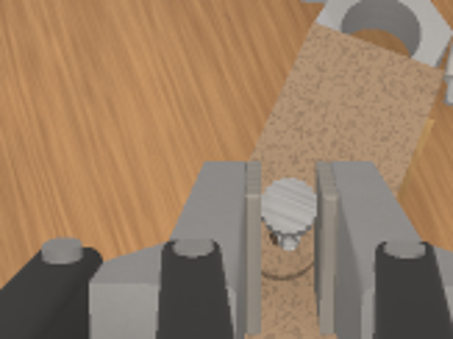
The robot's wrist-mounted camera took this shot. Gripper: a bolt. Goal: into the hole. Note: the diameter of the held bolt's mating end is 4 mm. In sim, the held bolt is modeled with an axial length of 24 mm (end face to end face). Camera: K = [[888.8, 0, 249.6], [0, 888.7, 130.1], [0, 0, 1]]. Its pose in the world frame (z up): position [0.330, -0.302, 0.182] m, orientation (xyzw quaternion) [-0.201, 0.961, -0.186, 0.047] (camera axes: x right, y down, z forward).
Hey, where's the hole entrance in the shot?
(281, 236)
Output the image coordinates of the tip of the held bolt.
(289, 241)
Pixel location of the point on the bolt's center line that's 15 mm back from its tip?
(289, 219)
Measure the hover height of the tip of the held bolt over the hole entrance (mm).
2 mm
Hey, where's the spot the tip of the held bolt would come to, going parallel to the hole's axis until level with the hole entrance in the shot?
(288, 244)
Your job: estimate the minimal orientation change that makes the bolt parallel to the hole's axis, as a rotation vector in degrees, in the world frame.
[2, -1, 0]
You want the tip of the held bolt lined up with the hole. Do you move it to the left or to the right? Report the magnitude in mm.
left, 1 mm
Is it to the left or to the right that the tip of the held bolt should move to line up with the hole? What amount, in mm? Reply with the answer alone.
left, 1 mm
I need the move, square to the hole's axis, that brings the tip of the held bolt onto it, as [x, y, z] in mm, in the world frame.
[1.9, -0.9, 0.0]
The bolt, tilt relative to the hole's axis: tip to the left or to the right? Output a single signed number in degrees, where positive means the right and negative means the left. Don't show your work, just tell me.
1
